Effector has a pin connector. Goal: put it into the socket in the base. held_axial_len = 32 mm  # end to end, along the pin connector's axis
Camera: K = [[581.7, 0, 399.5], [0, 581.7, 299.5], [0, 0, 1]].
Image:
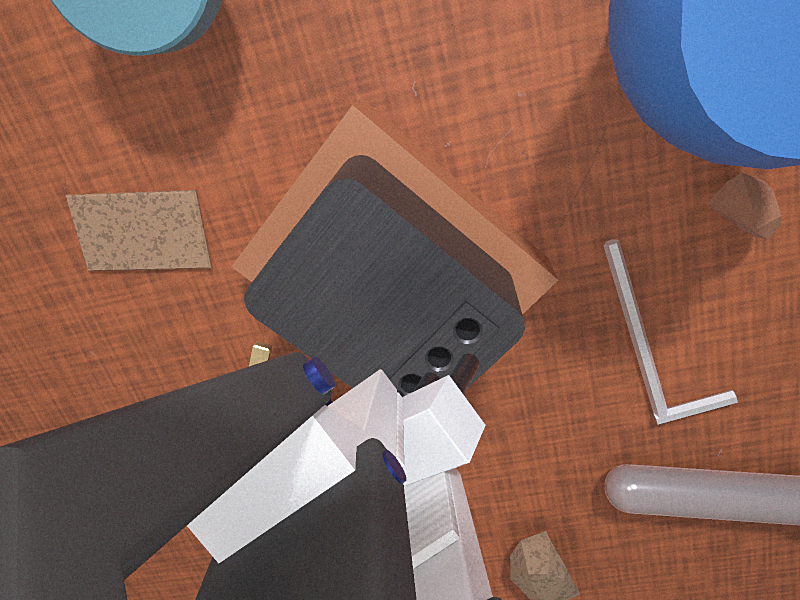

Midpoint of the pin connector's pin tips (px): (431, 380)
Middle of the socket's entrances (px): (439, 359)
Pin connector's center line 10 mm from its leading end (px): (417, 403)
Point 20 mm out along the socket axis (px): (438, 399)
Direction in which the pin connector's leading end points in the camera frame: [0.38, -0.41, 0.83]
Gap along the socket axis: 20.4 mm
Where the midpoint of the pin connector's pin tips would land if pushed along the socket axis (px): (433, 340)
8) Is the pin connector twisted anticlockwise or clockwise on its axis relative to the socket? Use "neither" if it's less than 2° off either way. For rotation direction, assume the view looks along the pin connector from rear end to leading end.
Clockwise
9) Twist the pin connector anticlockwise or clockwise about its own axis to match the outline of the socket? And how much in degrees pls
12° anticlockwise
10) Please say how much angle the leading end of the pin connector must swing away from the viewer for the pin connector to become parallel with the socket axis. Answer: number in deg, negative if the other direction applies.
1
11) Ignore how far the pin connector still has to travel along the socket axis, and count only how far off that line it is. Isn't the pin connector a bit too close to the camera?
Yes
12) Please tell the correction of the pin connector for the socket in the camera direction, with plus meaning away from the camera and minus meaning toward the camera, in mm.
+5.9 mm
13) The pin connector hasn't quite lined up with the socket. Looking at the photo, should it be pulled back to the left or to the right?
It should be pulled back to the right.
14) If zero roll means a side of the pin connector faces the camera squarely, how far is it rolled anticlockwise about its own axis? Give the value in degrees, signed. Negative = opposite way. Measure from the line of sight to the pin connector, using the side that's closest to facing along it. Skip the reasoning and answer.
-26
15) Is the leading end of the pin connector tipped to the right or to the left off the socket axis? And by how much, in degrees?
18° right
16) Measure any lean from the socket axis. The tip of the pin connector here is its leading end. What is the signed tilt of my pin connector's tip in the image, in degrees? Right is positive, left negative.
18°
